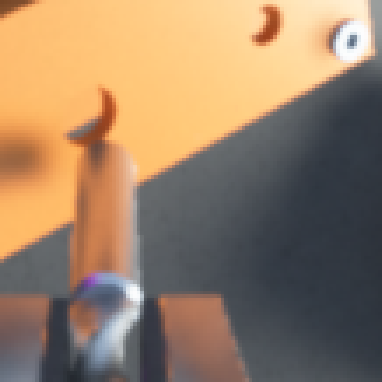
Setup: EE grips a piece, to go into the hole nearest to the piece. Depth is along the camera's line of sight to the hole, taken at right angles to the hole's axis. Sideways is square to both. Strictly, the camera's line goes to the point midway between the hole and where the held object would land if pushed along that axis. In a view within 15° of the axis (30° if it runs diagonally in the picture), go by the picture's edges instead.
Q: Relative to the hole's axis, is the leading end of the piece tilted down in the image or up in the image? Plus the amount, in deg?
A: 19° up
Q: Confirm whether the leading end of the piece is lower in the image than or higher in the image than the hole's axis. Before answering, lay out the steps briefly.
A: Leading end at (105, 164), hole at (89, 116)
Gap along the axis ≈ 4.4 mm
Pushed straight in, it lands at (88, 154)
Its miss has a component of 31.8 px down in the image
Scale that way ≈ 6.88 px/mm
Offset = 31.8 / 6.88 = 4.6 mm
Final answer: Lower
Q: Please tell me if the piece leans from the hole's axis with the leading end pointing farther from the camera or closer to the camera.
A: Farther
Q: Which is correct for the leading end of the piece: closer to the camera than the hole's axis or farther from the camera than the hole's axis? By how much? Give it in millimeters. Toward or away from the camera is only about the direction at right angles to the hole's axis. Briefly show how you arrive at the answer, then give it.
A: Leading end at (105, 164), hole at (89, 116)
Gap along the axis ≈ 4.4 mm
Pushed straight in, it lands at (88, 154)
Its miss has a component of 19.9 px farther from the camera
Scale that way ≈ 5.41 px/mm
Offset = 19.9 / 5.41 = 3.7 mm
Final answer: 3.7 mm farther
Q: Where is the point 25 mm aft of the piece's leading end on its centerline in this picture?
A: (105, 245)
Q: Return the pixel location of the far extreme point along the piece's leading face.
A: (121, 179)
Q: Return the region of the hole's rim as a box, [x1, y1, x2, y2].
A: [61, 85, 116, 147]
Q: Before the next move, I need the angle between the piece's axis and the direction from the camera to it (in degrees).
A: 24
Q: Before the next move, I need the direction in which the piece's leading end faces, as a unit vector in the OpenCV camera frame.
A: [0.00, -0.42, 0.91]
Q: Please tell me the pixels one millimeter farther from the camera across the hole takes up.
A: 5.5
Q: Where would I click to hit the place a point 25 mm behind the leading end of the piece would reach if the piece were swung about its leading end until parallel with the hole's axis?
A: (208, 232)
